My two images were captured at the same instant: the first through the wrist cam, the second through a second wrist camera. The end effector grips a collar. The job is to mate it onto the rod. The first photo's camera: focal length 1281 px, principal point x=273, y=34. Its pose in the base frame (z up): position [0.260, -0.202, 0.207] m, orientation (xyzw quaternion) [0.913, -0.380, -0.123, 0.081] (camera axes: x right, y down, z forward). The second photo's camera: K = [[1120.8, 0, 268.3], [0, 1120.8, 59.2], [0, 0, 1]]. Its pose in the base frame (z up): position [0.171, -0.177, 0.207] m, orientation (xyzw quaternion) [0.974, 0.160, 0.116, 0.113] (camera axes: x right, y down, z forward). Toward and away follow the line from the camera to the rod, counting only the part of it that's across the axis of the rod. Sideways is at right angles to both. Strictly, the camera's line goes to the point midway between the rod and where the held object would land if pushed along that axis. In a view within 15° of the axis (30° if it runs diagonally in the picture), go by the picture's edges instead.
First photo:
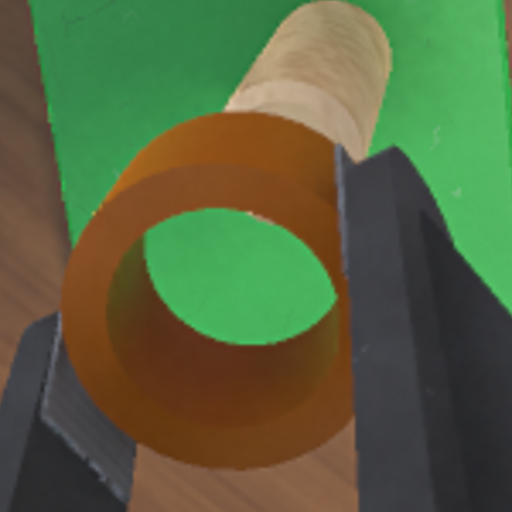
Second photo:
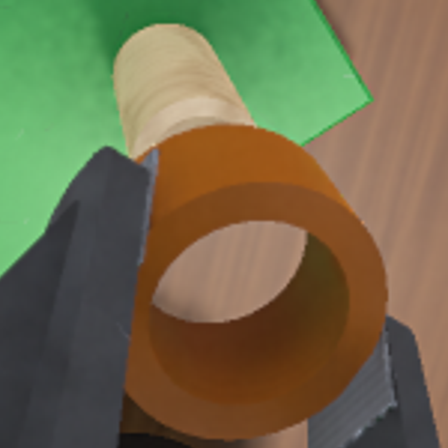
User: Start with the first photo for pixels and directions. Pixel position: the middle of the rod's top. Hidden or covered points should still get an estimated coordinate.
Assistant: x=283, y=160

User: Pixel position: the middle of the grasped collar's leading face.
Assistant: x=246, y=249

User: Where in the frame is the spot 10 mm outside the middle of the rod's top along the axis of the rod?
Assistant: x=270, y=190

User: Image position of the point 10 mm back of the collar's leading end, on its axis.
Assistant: x=232, y=289

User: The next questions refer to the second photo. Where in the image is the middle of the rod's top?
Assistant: x=201, y=167

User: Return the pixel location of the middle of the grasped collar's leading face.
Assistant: x=218, y=242

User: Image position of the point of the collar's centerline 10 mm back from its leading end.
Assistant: x=236, y=283

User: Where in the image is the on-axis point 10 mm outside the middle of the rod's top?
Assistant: x=211, y=194

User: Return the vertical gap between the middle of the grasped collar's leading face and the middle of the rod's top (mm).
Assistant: 23.8 mm

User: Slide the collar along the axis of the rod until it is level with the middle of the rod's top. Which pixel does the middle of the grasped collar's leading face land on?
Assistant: x=193, y=170

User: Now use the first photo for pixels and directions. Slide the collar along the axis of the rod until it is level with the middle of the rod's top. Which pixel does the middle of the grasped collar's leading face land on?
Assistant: x=282, y=169

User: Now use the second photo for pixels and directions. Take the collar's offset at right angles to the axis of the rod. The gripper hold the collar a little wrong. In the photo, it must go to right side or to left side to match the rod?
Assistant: Right side

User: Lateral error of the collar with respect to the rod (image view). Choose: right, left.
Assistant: Left

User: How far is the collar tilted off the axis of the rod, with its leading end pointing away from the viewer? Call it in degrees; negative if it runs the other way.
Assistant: -3

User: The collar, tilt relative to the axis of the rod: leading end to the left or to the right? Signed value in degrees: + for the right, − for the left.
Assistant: -2
